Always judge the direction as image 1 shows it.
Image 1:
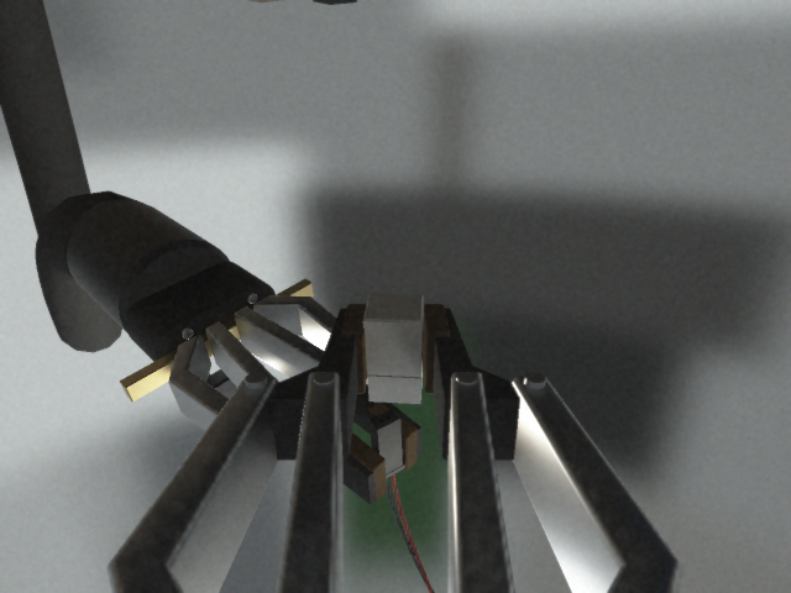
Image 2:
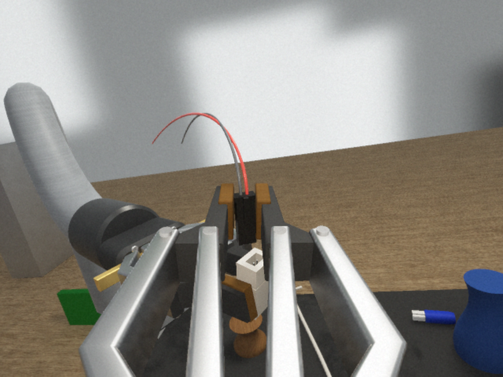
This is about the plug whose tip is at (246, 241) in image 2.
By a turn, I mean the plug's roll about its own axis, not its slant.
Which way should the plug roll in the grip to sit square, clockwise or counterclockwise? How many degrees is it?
counterclockwise, 15 deg
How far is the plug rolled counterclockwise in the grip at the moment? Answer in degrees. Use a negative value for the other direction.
-15
